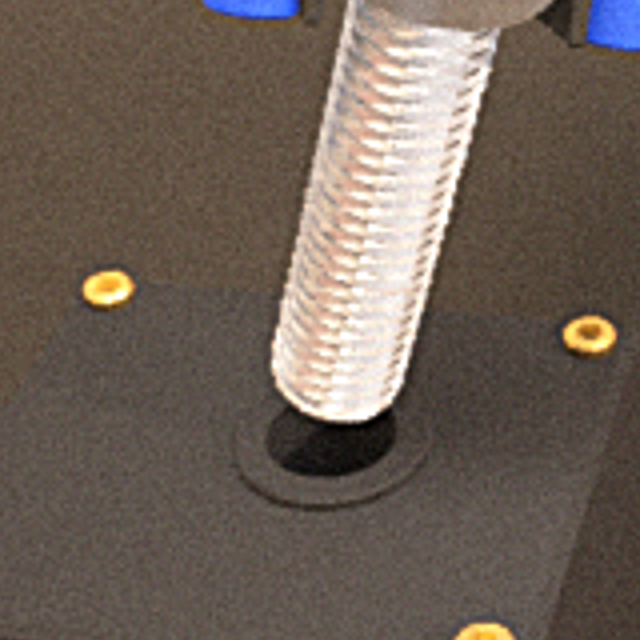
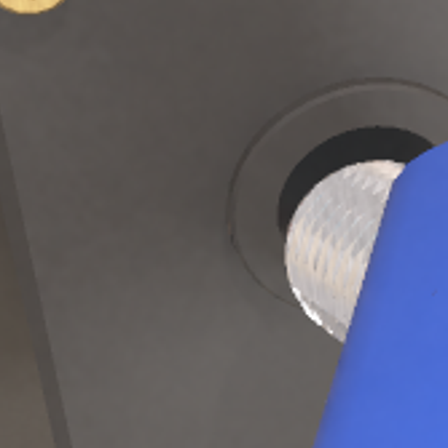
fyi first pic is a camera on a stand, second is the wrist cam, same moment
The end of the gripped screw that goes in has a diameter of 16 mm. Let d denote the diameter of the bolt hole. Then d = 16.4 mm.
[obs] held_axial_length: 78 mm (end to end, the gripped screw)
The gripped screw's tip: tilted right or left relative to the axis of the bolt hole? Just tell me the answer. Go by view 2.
left
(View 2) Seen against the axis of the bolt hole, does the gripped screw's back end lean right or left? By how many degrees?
right, 11 degrees
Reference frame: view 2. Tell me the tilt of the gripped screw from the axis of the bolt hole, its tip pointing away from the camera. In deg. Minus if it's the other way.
15
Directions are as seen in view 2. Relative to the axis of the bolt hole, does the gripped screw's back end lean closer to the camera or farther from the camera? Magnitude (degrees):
closer, 15 degrees
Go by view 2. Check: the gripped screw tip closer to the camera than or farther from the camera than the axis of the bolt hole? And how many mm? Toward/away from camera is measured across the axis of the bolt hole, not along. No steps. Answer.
closer, 1.3 mm
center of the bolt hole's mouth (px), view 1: (331, 434)
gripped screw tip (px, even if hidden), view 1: (335, 373)
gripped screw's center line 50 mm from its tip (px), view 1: (412, 65)
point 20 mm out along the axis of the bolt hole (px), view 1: (313, 302)
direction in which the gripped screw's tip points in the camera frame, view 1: [-0.22, 0.69, 0.69]
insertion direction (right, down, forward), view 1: [0.06, 0.82, 0.57]
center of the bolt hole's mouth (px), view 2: (368, 205)
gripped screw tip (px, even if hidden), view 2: (371, 246)
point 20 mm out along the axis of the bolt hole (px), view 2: (429, 322)
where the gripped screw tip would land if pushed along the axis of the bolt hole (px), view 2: (348, 201)
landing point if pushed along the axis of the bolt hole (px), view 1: (342, 425)
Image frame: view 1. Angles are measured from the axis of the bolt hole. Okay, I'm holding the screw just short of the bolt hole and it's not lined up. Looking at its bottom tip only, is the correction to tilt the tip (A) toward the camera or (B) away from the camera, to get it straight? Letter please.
A
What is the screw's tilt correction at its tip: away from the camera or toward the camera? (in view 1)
The tip needs 13° toward the camera.
